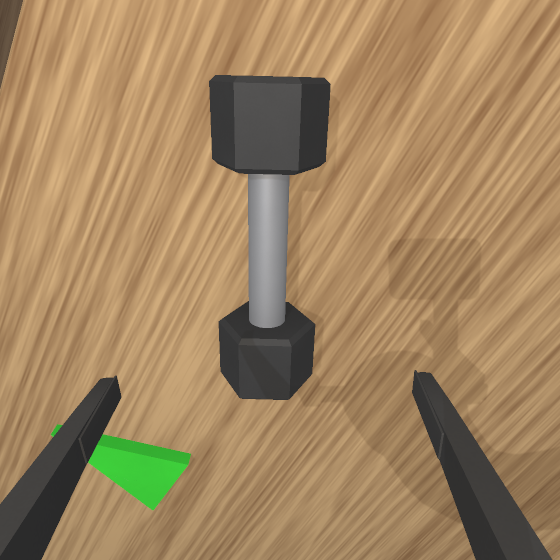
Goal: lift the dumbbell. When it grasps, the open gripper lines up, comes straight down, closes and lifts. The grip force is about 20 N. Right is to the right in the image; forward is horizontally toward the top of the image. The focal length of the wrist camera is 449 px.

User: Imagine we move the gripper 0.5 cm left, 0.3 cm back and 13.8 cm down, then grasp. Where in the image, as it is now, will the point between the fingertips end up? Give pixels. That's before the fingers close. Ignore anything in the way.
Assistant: (267, 246)

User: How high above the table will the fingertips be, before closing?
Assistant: 3.0 cm

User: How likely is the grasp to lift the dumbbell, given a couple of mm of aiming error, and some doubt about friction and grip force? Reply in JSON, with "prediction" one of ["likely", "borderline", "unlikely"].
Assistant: {"prediction": "borderline"}

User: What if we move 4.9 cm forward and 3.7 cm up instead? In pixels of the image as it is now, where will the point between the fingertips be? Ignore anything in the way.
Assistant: (253, 303)

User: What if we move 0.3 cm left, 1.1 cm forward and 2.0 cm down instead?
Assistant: (259, 325)

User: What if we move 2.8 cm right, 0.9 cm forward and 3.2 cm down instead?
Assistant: (341, 313)

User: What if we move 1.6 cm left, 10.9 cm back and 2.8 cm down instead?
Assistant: (237, 528)
